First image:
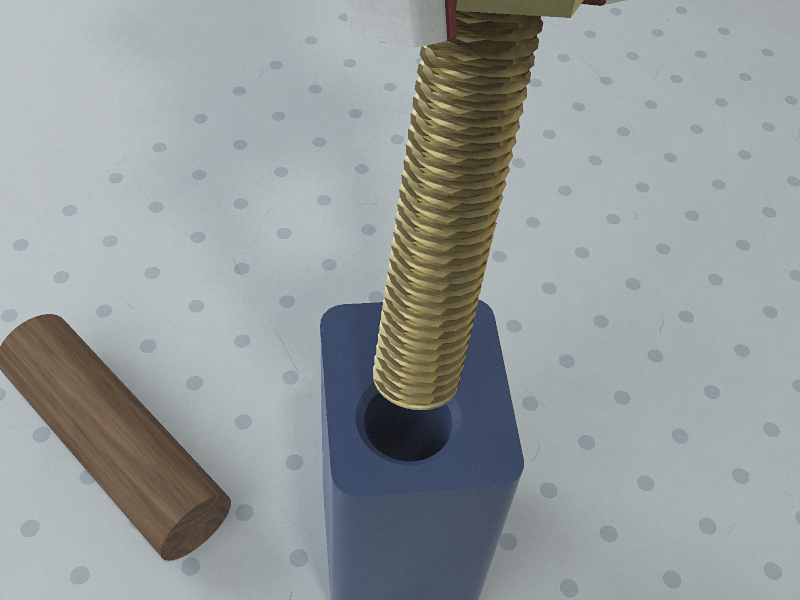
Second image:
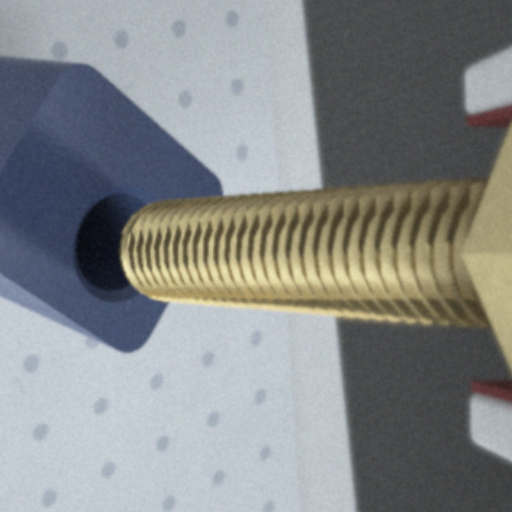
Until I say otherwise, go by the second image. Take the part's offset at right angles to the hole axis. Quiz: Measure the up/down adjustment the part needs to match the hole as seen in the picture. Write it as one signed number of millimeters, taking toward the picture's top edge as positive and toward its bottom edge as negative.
-1.2 mm
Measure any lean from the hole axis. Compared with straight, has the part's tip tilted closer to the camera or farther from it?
Farther from the camera.
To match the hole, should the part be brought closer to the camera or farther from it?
Farther
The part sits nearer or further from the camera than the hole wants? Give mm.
Nearer, 1.2 mm.
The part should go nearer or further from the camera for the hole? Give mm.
Further, 1.2 mm.
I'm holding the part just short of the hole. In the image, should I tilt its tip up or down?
Up
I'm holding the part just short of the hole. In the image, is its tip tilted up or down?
Down
